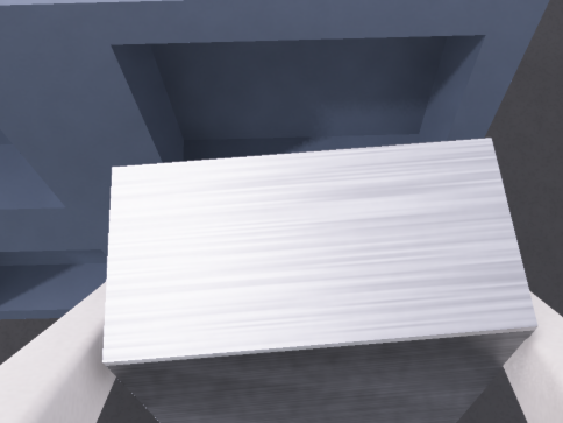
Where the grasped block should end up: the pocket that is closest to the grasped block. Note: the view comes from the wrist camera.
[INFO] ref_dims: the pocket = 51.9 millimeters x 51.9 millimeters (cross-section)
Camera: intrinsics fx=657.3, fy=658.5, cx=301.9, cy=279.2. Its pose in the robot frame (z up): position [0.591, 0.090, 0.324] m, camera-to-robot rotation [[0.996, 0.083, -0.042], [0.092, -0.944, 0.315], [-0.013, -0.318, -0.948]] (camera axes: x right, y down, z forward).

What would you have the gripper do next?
Tilt the grasped block's tail end 3.5° left and 6.5° away from the camera, pivoting on its leading end. Move the grasped block 2.9 mm away from the camera. Then push it straight in.

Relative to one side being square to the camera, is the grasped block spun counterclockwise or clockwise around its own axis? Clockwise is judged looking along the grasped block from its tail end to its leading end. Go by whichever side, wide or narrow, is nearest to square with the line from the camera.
Clockwise

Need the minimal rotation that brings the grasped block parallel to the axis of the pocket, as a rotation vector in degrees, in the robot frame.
[6, 1, -3]

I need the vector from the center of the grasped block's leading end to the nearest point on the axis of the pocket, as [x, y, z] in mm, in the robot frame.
[-0.4, 0.0, -2.9]

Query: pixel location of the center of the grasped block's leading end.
(305, 241)

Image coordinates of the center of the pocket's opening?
(300, 138)

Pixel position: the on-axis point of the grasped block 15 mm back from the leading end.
(313, 328)

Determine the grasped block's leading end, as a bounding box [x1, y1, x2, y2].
[112, 135, 490, 310]

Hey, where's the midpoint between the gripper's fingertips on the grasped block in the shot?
(311, 271)

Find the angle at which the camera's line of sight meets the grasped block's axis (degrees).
61.7

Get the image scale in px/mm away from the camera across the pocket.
3.0

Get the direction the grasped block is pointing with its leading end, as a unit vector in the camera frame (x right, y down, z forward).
[-0.08, -0.90, 0.42]

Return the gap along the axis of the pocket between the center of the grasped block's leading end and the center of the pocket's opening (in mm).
20.6

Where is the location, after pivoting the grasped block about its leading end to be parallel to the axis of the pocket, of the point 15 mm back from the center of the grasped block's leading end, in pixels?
(307, 331)

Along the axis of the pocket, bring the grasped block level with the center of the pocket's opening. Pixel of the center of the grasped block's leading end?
(302, 129)

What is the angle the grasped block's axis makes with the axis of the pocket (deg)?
7.3
